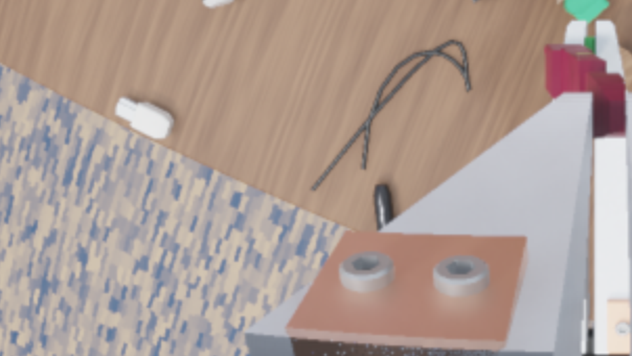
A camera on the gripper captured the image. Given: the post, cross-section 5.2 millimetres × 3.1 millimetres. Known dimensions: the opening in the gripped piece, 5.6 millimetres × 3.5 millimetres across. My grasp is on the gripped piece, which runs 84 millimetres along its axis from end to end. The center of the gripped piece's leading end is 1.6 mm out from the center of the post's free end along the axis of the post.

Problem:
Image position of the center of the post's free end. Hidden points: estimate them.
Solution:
(589, 46)

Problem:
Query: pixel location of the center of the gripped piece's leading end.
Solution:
(563, 66)

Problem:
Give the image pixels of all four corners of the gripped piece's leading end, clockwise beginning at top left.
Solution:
(544, 44), (582, 43), (582, 88), (544, 89)

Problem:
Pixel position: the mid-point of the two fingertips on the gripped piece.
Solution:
(609, 114)

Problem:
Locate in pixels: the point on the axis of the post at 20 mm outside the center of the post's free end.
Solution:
(586, 45)

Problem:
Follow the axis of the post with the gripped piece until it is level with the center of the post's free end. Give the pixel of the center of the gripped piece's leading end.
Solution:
(564, 66)

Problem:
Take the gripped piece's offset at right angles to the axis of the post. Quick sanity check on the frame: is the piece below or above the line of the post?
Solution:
Below

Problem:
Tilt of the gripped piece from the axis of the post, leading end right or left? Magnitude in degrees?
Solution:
left, 11°

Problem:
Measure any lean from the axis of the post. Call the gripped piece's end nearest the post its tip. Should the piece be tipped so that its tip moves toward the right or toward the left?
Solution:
Its tip should move toward the right.

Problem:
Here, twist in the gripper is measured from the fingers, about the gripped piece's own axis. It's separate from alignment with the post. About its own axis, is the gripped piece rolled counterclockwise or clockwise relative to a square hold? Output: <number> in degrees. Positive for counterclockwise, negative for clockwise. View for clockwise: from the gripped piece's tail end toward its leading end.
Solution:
0

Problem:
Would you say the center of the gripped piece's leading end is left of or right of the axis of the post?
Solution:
left

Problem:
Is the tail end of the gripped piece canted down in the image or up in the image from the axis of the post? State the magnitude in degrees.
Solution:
down, 5°

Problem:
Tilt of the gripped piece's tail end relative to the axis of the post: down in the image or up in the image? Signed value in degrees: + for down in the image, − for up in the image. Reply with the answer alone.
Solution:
+5

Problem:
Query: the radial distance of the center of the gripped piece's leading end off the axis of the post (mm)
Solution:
9.2 mm
